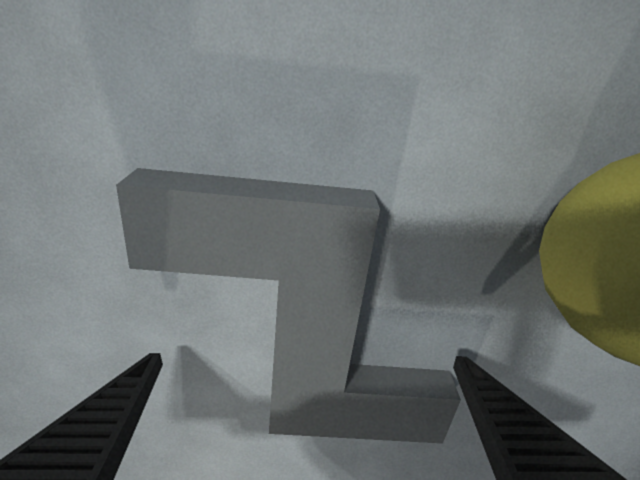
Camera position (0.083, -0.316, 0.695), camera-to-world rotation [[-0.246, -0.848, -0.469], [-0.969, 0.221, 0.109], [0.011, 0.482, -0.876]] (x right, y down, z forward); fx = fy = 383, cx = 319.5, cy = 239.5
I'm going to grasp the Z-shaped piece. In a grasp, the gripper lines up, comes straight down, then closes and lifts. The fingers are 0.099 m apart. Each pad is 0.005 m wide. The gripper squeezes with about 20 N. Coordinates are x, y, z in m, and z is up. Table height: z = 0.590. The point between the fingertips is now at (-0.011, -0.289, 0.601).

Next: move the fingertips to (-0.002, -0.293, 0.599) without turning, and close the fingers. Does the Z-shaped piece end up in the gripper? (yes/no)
yes

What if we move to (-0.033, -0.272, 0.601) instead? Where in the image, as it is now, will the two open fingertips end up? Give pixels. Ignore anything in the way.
(143, 409) and (411, 411)
